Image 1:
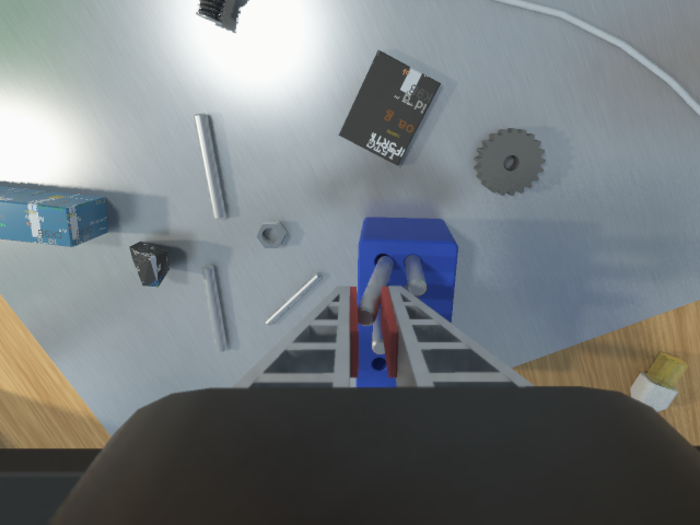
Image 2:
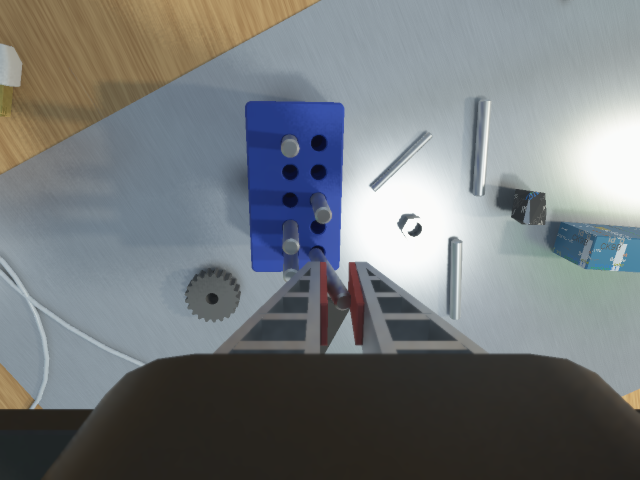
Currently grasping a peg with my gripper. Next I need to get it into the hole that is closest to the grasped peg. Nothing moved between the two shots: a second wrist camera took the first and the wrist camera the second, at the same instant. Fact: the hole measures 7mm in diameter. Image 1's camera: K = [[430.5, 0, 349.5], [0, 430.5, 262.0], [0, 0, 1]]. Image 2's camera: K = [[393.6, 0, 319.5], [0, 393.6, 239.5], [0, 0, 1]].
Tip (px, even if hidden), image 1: [385, 262]
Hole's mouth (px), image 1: [383, 261]
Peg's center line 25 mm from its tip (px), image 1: [377, 285]
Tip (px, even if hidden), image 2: [315, 254]
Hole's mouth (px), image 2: [317, 252]
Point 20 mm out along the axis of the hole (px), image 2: [320, 268]
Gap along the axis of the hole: 0.17 cm
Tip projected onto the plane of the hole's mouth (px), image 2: [315, 253]
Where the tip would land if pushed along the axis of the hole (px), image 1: [385, 261]
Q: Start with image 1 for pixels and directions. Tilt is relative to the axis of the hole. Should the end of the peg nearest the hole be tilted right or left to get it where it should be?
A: left
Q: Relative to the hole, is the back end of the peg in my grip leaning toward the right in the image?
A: No
